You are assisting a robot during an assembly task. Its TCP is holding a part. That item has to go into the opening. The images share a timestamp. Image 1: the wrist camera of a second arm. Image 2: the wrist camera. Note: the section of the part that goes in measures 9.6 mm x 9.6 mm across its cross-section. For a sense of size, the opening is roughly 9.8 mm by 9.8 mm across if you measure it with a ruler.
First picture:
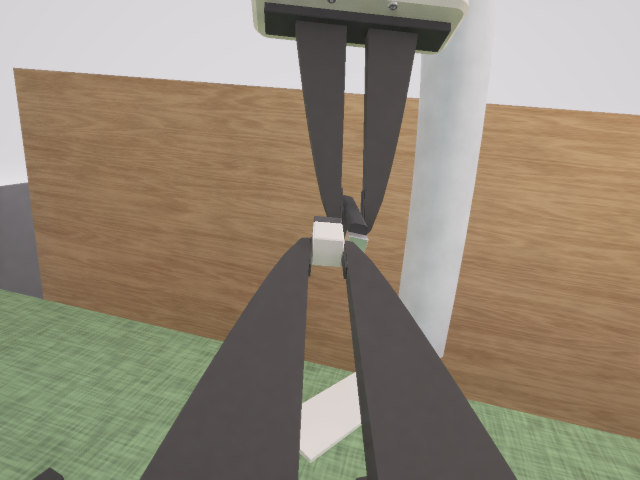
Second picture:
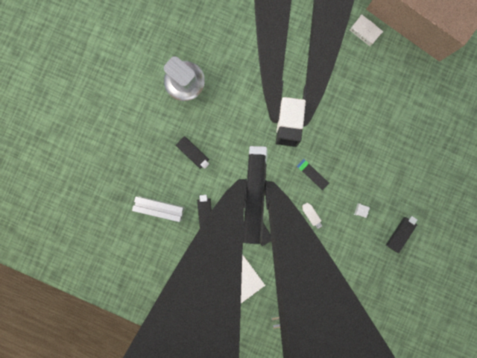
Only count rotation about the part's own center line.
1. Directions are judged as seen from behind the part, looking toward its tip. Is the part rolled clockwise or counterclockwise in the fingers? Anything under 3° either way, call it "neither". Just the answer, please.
Counterclockwise
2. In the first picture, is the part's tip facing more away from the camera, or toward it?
Toward
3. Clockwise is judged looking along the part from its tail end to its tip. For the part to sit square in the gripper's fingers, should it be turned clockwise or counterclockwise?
Clockwise
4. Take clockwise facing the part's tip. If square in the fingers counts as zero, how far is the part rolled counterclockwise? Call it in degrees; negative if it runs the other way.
-10
